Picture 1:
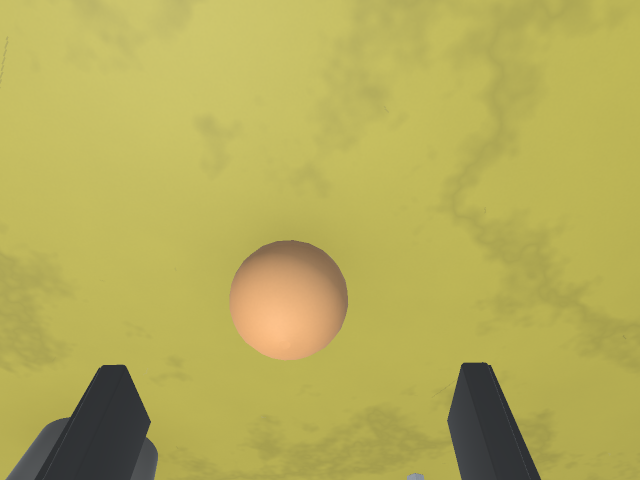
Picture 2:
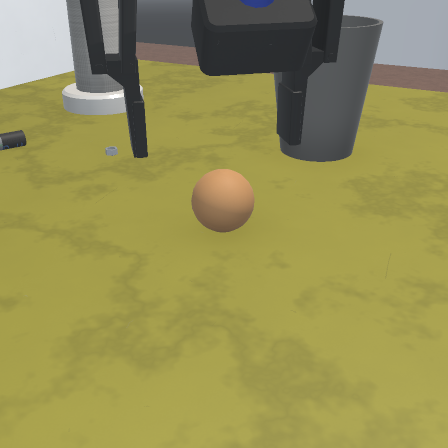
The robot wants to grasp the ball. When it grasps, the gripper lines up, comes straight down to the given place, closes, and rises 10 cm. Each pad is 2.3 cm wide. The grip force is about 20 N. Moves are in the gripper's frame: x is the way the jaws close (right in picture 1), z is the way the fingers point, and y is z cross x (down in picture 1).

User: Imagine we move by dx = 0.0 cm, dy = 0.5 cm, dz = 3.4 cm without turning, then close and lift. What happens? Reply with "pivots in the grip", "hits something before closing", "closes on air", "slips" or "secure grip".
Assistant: secure grip

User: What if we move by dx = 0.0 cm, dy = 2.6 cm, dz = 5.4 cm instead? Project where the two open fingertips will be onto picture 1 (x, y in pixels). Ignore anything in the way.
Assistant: [204, 316] and [411, 314]

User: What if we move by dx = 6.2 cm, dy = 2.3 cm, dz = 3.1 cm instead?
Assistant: [360, 356] and [599, 354]

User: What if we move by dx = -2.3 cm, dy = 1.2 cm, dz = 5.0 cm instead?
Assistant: [135, 297] and [355, 295]

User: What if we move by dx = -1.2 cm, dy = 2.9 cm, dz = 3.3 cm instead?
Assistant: [161, 362] and [386, 361]

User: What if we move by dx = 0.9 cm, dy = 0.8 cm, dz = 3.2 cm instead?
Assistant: [205, 326] and [452, 323]
